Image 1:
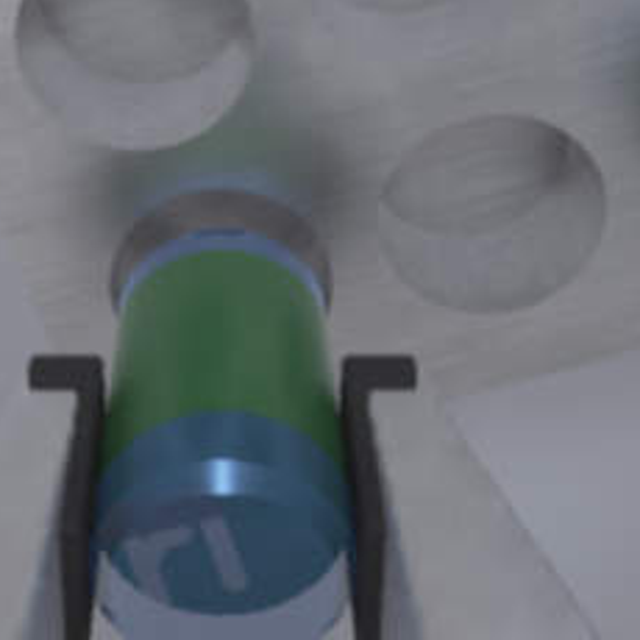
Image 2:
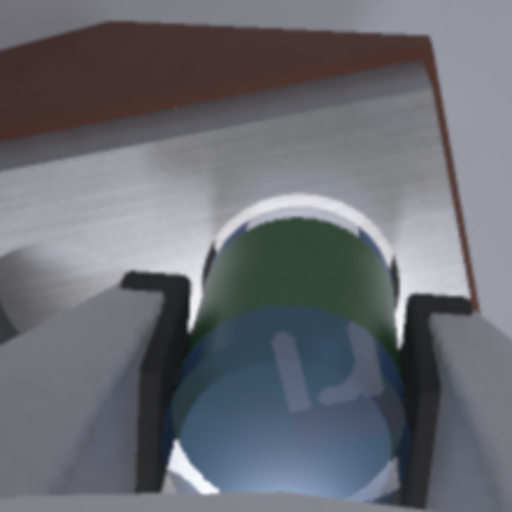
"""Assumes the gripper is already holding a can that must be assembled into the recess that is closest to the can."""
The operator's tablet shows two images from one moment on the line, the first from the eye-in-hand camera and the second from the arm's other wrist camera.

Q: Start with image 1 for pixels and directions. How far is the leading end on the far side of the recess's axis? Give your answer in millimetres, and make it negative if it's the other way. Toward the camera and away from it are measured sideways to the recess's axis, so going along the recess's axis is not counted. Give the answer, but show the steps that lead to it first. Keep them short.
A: Image 1: leading end at (221, 309), recess at (221, 287)
Image 2: leading end at (301, 287), recess at (301, 288)
Let g be the gap along the axis, d the offset away from image 1's camera, and s the offset to the right in image 1
s ≈ 0.1 mm
In image 1 it looks 2.7 mm out along the axis: 0.55 g + 0.83 d = 2.7
In image 2 it looks -0.2 mm out along the axis: 0.39 g - 0.92 d = -0.2
Solving: g = 2.8 mm, d = 1.4 mm
=> 1.4

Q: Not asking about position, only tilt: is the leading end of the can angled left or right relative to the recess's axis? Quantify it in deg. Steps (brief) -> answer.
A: Leading end at (221, 309)
30 mm back along its center line: (222, 475)
If it were straight, that would be at (221, 475)
The difference has a component of 1.0 px right
At about 9.48 px/mm, that's 1.0 / 9.48 = 0.1 mm
Its tail end leans asin(0.1 / 30) = 0° that way
=> 0 deg
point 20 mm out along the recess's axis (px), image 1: (221, 386)
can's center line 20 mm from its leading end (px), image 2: (295, 349)
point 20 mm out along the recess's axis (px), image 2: (296, 349)
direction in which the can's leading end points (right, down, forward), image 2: [-0.07, -0.34, 0.94]
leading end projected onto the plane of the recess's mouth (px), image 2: (301, 280)
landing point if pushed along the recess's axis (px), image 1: (221, 296)

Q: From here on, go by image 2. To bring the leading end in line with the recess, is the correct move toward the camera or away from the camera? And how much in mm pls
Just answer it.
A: away, 1.4 mm
